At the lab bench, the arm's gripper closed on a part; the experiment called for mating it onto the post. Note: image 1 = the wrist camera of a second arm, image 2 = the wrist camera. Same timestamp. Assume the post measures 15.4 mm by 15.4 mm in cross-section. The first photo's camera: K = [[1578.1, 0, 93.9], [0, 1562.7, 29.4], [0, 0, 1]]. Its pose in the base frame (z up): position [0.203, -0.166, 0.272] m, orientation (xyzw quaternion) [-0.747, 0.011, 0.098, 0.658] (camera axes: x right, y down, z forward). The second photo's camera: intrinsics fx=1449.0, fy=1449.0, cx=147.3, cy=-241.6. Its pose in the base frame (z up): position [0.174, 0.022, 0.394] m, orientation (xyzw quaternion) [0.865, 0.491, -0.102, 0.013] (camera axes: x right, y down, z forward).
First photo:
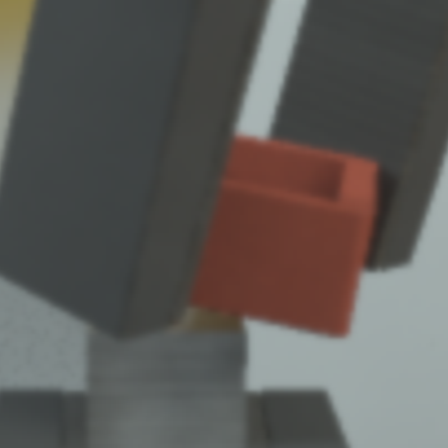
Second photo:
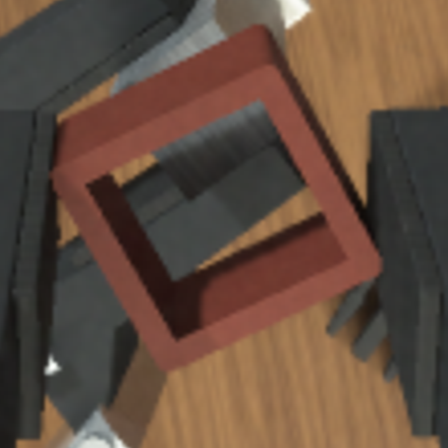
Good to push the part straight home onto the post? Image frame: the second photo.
No. Swing the part's tail end 5° to the left and 9° nearer to the camera, pivoting on its leading end. Turn it 11° anticlockwise, as seen from its tail end. Move the part 2.0 mm to the left and 5.2 mm nearer to the camera. Then slide it straight on.

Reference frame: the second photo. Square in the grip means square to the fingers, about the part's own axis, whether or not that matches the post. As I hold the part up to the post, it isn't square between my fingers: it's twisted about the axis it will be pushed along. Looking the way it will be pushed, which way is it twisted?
Counterclockwise
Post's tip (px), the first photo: (163, 310)
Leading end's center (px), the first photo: (216, 272)
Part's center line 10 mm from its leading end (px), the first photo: (235, 175)
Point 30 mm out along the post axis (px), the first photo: (164, 14)
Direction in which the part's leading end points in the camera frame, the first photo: [-0.17, 0.98, 0.13]
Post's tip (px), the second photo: (201, 111)
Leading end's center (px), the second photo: (212, 169)
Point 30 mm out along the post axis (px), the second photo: (190, 199)
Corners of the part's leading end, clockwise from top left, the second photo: (52, 123), (264, 18), (370, 215), (162, 314)
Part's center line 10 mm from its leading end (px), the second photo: (216, 214)
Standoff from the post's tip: 4.5 mm
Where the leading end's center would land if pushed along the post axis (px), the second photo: (213, 157)
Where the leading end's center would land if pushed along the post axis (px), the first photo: (216, 316)
